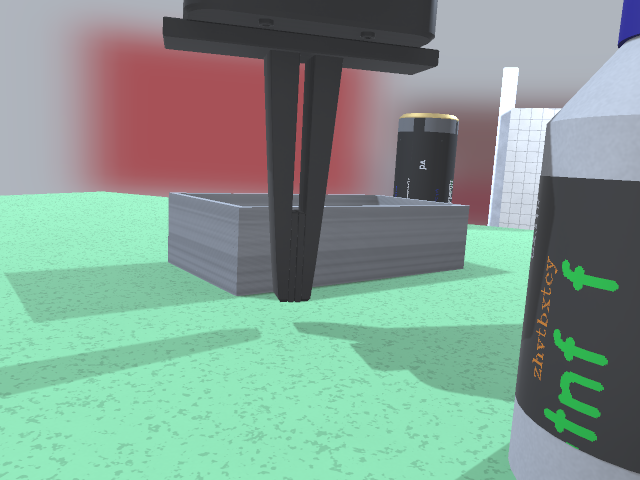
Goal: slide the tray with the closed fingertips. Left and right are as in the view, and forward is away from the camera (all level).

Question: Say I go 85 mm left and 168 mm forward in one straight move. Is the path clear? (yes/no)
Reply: no
